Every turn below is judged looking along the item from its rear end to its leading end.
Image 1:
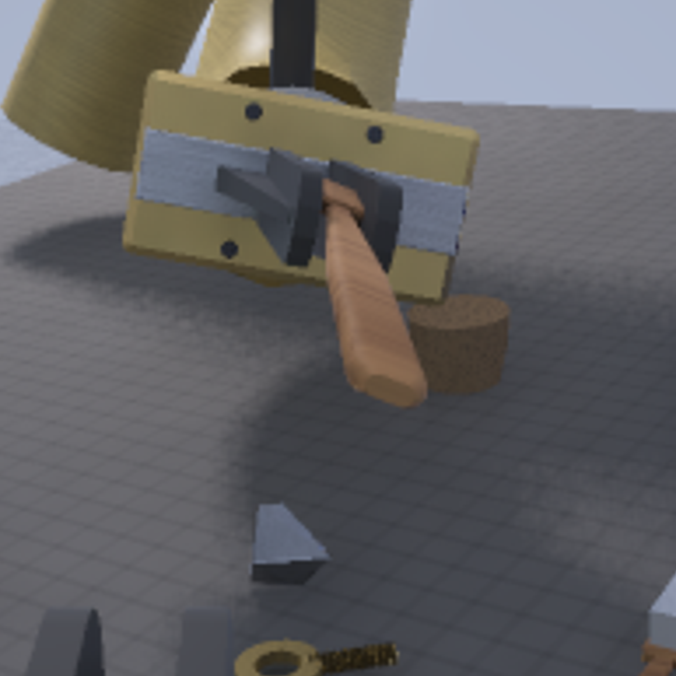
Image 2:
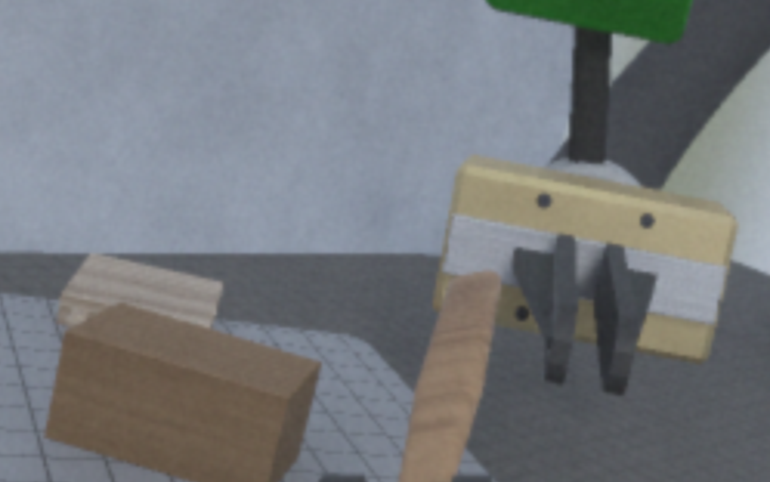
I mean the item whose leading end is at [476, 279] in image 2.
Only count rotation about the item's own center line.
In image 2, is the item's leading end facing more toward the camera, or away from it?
away
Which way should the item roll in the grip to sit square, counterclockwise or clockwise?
clockwise
